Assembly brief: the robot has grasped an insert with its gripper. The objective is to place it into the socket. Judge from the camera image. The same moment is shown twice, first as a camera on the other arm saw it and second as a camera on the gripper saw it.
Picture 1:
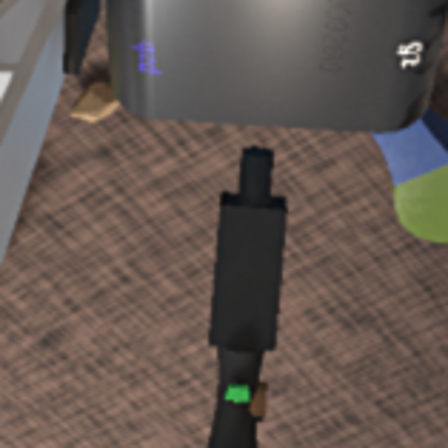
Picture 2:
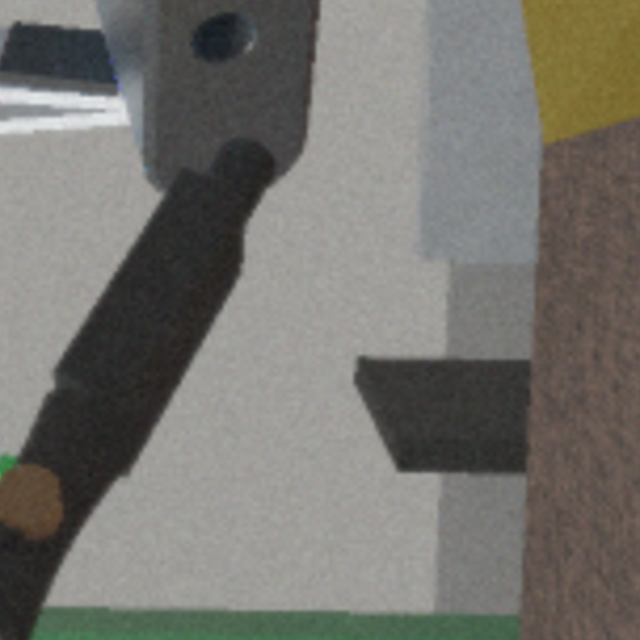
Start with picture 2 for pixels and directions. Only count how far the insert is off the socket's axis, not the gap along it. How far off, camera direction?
0.7 mm too far from the camera.
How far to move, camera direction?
0.7 mm toward the camera.
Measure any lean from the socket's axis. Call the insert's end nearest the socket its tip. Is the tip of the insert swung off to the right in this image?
Yes.
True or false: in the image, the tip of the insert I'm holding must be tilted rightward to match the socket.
False
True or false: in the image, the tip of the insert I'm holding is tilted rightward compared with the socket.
True
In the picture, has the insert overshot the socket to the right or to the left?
It has overshot to the left.
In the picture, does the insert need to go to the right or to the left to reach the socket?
It needs to go to the right.
